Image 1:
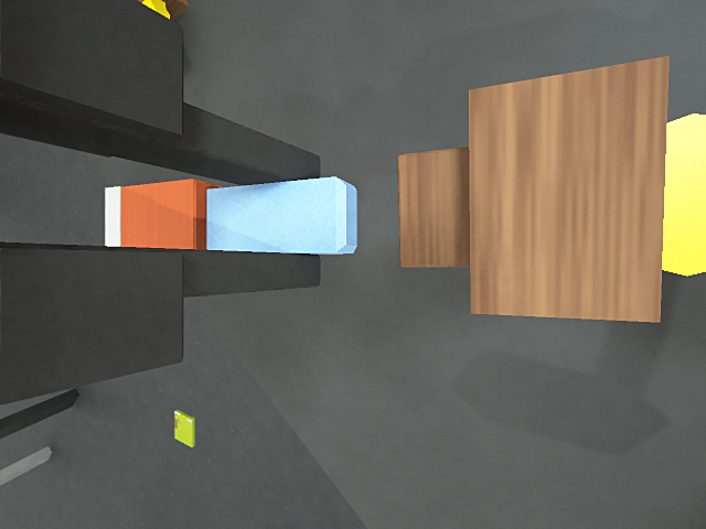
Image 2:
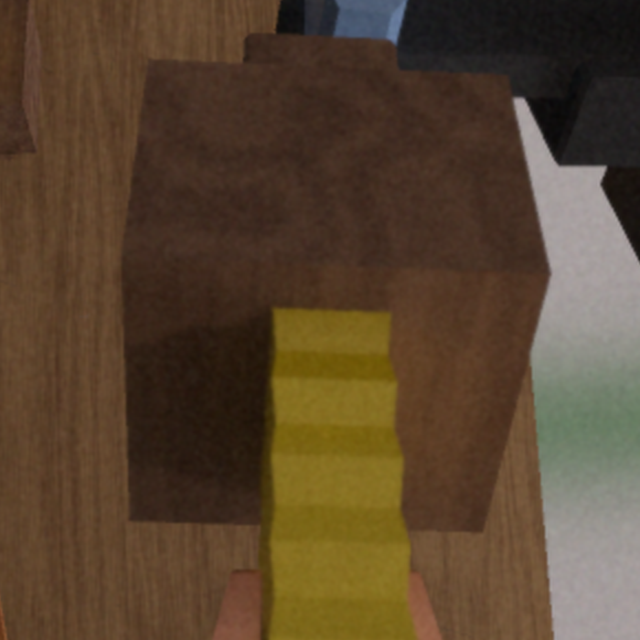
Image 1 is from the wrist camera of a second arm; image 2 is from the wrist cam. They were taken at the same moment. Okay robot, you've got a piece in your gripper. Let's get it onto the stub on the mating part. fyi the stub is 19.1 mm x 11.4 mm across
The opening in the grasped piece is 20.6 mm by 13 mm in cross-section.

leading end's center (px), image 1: [408, 212]
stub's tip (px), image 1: [351, 216]
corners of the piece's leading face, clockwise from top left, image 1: [396, 153], [415, 165], [417, 260], [399, 267]
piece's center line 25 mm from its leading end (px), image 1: [510, 207]
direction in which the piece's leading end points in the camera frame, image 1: [-0.92, 0.00, 0.38]
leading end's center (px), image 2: [313, 115]
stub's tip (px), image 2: [356, 53]
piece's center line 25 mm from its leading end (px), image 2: [316, 249]
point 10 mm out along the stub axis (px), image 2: [359, 97]
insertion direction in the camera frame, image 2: [0.00, -0.62, 0.78]
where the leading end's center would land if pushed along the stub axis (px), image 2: [311, 55]
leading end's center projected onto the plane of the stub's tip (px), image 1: [360, 215]

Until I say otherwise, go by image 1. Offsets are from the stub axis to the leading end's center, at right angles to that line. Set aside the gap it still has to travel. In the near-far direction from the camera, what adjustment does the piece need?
Move it nearer the camera.

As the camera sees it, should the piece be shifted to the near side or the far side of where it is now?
the near side

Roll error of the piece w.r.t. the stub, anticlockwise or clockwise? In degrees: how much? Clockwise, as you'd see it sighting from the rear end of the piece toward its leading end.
anticlockwise, 5°

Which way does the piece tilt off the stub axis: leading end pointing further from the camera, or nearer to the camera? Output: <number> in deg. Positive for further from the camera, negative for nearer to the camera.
0

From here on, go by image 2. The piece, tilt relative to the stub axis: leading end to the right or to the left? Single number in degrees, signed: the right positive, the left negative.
0

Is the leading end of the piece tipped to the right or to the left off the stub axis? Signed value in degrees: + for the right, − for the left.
0
